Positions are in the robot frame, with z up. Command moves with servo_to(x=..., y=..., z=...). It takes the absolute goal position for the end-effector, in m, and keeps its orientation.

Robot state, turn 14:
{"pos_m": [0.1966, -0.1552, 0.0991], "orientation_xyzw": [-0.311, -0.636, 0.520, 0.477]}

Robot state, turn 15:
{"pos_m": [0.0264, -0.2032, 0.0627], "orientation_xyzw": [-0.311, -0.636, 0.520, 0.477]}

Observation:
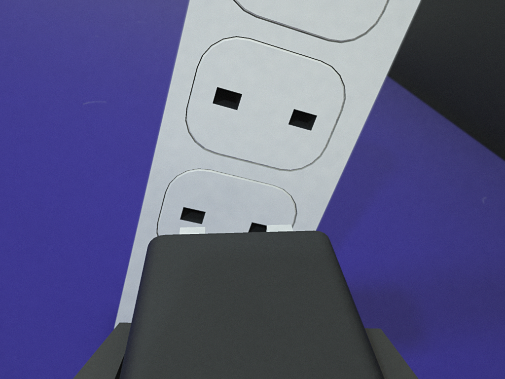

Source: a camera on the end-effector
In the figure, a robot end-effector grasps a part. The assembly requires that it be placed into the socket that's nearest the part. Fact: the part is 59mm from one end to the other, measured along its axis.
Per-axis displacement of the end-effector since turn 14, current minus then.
[-0.1702, -0.0480, -0.0364]
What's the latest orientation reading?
[-0.311, -0.636, 0.520, 0.477]
